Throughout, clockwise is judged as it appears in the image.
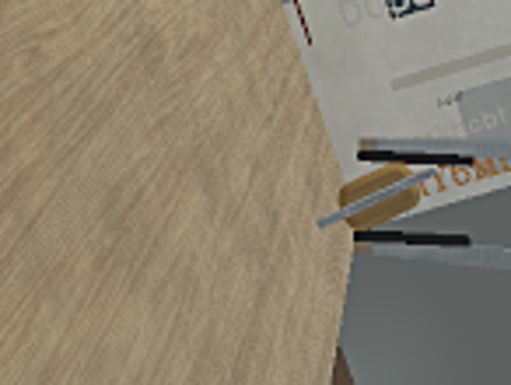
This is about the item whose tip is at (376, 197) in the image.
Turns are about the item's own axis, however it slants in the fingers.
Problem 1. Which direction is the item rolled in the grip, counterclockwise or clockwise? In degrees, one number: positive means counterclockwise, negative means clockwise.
28.2

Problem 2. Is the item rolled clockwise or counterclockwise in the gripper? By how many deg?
Counterclockwise, 28.2°

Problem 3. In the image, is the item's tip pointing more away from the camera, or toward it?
Toward
